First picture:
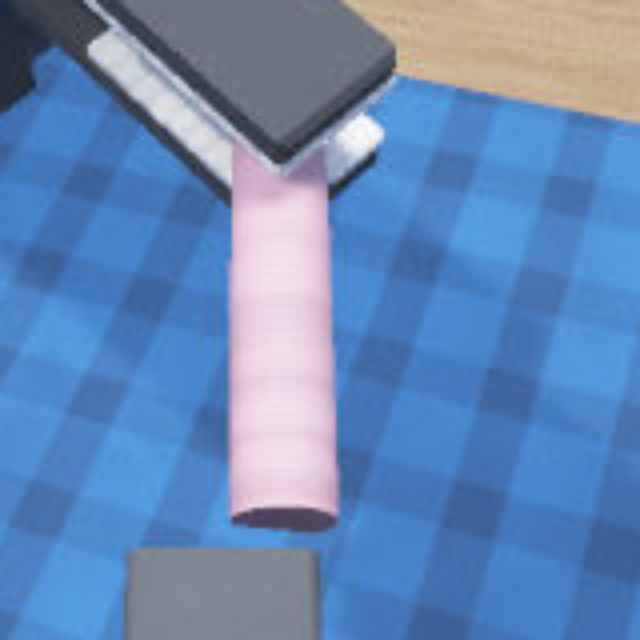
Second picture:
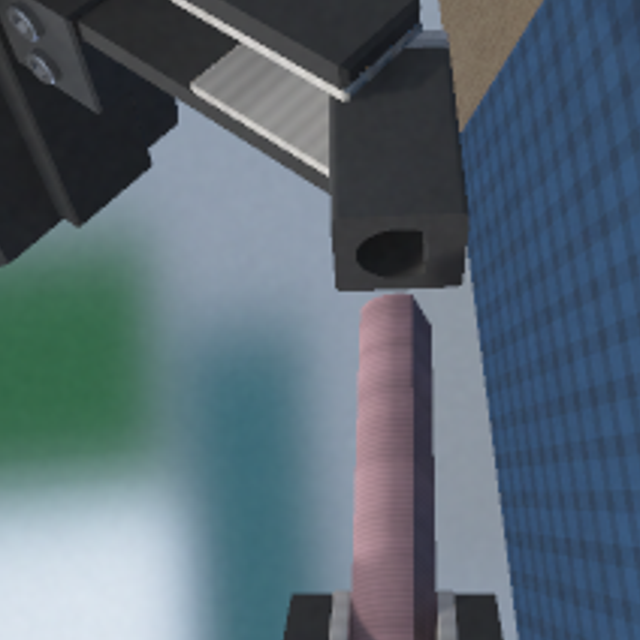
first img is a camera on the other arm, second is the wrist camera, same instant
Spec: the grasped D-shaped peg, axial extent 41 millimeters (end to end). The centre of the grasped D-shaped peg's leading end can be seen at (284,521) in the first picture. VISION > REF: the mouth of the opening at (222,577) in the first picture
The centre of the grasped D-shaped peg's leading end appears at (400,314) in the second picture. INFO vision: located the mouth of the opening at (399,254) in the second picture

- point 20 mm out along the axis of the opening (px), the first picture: (222,311)
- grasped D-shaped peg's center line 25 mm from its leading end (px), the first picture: (279,200)
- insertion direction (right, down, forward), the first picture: [0.00, 0.87, -0.50]
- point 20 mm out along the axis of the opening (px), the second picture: (413,464)
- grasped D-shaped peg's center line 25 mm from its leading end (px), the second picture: (399,595)
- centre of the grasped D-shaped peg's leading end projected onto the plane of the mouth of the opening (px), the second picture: (398,279)
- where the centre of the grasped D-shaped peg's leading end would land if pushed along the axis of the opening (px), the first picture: (285,576)
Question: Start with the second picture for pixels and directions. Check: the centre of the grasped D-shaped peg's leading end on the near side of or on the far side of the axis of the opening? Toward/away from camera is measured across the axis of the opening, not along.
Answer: far side
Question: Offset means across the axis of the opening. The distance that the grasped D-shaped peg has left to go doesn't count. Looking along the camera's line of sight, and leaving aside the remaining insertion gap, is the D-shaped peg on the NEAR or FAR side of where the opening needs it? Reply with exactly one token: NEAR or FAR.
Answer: FAR
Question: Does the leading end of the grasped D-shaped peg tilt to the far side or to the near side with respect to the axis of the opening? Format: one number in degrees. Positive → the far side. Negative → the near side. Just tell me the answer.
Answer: 0
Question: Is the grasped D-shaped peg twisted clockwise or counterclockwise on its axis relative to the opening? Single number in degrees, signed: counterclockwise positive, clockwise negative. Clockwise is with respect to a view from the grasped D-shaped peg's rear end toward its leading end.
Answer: +18
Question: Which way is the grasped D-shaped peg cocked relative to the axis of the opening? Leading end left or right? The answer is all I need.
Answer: right
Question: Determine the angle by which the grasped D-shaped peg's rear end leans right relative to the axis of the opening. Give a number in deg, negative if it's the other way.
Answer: -3
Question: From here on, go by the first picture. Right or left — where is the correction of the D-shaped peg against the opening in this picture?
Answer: Left
